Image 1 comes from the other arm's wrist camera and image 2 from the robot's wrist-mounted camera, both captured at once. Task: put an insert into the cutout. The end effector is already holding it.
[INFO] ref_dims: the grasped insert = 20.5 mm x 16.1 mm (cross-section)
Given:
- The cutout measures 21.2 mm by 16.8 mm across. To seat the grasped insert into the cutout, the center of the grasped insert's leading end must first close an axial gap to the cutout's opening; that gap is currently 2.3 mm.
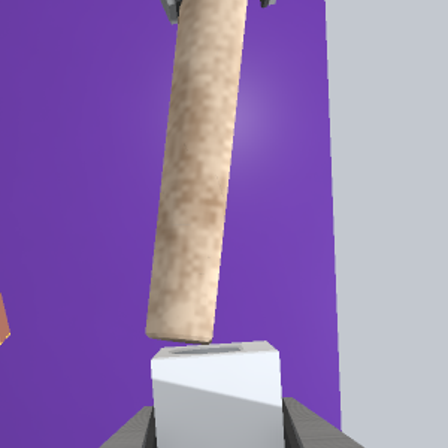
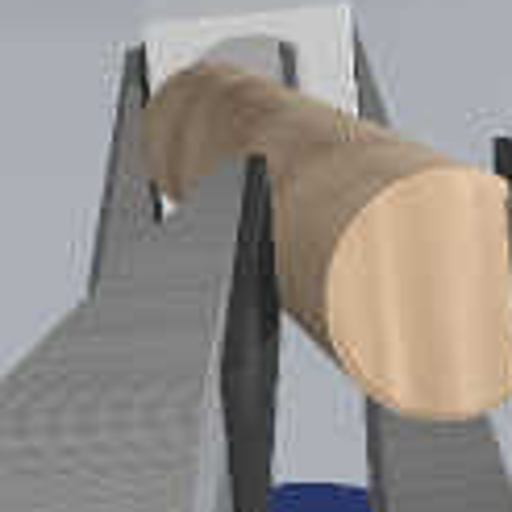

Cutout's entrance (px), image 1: (214, 348)
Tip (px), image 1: (187, 341)
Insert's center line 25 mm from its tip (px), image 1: (198, 238)
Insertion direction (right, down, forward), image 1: [0.07, 0.99, 0.10]
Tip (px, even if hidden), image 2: (212, 135)
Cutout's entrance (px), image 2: (255, 113)
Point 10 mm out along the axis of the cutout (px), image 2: (259, 132)
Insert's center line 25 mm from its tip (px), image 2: (250, 161)
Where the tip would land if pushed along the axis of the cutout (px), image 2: (211, 131)
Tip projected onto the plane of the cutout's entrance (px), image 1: (188, 351)
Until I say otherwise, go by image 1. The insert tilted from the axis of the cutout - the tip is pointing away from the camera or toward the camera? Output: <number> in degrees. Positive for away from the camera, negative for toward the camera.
-7
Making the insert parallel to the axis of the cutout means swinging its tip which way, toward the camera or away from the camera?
Away
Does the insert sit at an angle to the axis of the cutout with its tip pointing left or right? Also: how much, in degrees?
10 deg left
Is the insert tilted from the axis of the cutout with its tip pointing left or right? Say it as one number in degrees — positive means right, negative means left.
-10
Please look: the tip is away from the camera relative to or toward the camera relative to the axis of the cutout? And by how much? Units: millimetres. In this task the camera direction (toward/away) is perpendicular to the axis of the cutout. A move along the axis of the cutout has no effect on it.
1.7 mm toward
